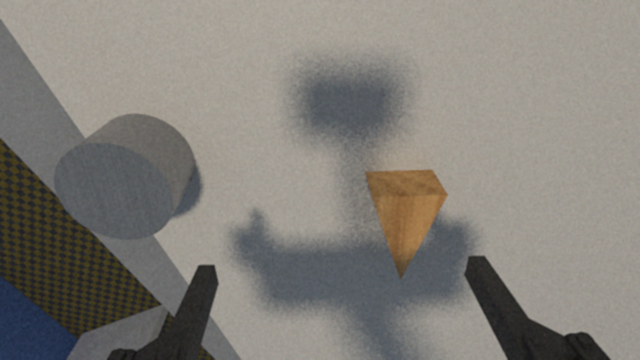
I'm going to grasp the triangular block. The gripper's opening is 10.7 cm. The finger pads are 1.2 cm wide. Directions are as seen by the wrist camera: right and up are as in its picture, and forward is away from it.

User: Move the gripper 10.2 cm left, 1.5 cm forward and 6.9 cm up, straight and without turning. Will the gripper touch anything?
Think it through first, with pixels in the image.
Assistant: Path of the gripper's tip: [342, 270] to [123, 115]
Height above the table: 9.0 cm to 4.0 cm
Nothing is in the way.
Answer: No.

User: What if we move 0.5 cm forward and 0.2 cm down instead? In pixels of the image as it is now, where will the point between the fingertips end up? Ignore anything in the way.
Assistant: [341, 272]

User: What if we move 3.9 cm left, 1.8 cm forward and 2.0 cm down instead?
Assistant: [258, 303]
